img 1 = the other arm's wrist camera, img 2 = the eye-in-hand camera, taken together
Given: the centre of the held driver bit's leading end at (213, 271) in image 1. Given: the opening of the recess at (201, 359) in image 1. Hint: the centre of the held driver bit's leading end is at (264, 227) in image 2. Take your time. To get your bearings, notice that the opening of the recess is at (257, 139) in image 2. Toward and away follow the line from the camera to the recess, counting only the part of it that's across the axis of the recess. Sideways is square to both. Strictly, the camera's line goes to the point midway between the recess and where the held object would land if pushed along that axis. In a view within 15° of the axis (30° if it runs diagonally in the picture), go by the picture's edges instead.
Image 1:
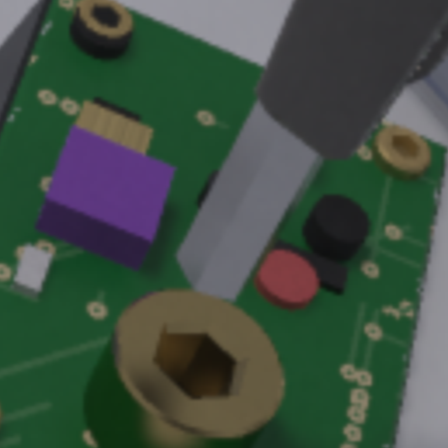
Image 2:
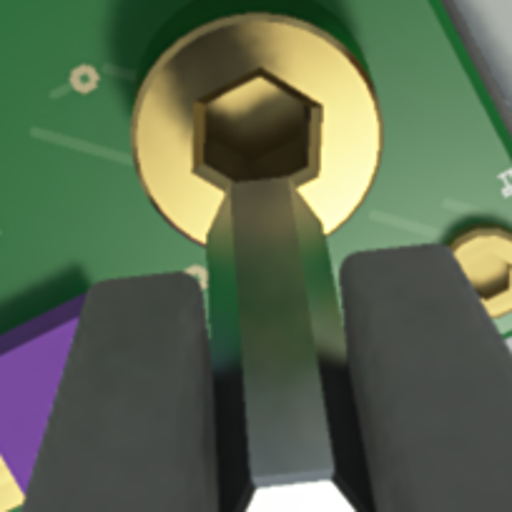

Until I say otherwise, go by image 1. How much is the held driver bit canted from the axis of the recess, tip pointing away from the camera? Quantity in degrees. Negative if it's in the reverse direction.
0
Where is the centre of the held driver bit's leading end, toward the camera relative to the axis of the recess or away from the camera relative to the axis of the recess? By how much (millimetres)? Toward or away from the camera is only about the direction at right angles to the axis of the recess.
away, 0.7 mm
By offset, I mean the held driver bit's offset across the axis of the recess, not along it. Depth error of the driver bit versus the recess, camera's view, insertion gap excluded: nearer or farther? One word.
farther
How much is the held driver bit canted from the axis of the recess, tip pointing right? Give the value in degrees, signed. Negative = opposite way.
0
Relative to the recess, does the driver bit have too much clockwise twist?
Yes.
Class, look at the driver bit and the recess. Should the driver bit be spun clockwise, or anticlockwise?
anticlockwise
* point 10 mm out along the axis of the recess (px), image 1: (241, 289)
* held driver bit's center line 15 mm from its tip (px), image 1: (280, 150)
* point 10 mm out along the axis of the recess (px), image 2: (262, 183)
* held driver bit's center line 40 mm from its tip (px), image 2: (294, 493)
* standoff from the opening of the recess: 9.4 mm
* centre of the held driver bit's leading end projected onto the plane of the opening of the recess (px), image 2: (259, 183)
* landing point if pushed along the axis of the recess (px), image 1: (176, 338)
